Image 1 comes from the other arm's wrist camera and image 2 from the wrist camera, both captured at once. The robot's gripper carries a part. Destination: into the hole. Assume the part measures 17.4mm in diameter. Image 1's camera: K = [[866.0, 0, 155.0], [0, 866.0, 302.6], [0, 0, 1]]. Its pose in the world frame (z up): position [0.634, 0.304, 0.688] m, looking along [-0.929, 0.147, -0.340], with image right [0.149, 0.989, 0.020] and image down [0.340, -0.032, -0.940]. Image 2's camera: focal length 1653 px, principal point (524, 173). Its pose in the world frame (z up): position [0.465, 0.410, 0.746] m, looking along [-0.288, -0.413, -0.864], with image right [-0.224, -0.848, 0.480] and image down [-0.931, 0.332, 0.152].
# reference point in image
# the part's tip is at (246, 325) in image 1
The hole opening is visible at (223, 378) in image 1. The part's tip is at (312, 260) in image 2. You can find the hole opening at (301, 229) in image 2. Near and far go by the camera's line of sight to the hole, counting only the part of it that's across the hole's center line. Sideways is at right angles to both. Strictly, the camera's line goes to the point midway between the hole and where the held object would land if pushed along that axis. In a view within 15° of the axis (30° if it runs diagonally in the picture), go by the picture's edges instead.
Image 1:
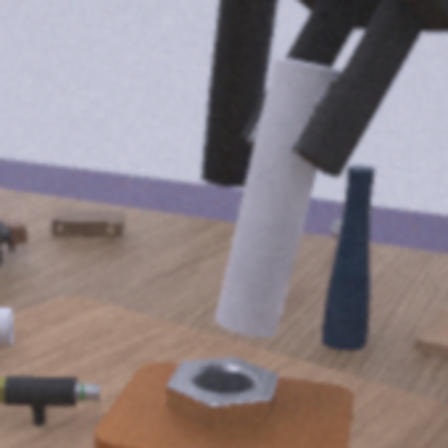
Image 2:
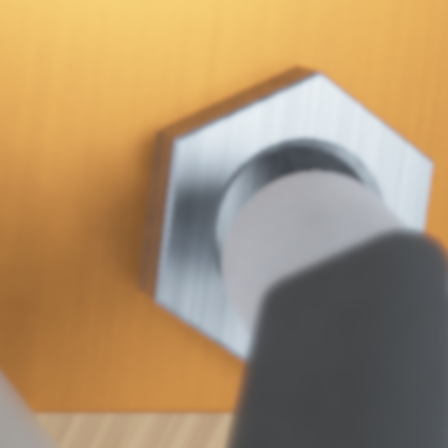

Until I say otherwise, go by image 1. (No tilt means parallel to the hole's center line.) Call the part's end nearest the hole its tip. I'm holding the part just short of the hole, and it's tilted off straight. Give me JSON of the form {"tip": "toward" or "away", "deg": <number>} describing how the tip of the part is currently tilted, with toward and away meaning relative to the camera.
{"tip": "toward", "deg": 4}
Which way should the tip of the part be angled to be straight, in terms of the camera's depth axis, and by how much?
Away from the camera, 4°
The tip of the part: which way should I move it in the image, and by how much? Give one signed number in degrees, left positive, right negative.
-10°
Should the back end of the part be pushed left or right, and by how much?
Left, 10°
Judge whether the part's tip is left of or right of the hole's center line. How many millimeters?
5.4 mm right
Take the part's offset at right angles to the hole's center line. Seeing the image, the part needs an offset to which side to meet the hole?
The left
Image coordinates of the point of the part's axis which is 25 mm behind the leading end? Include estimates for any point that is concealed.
(266, 239)
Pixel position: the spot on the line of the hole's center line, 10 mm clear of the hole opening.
(225, 346)
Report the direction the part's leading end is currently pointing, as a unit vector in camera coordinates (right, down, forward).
[-0.19, 0.94, 0.29]
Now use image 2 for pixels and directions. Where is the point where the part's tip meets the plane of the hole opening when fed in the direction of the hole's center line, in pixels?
(252, 227)
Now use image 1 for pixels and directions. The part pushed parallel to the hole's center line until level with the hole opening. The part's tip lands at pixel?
(242, 381)
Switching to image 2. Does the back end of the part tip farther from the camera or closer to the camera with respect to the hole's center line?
closer
